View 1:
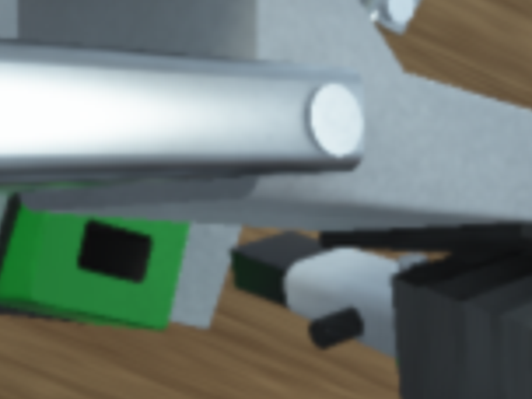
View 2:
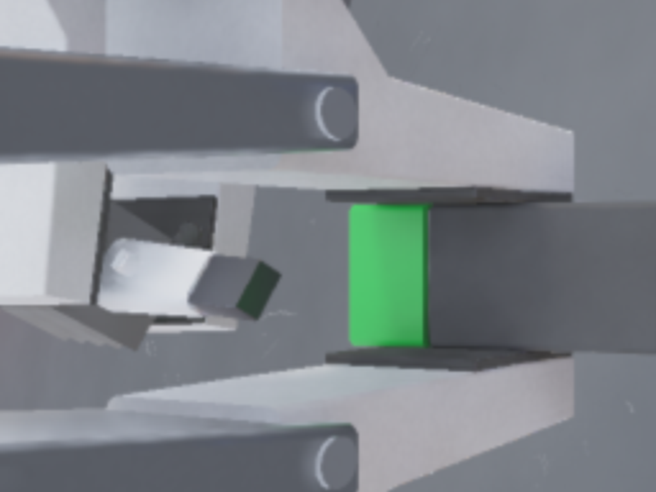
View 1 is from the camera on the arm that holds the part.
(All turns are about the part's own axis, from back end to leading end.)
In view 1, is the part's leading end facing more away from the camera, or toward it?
away
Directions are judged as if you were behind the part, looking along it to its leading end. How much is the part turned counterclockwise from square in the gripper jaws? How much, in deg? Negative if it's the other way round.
18
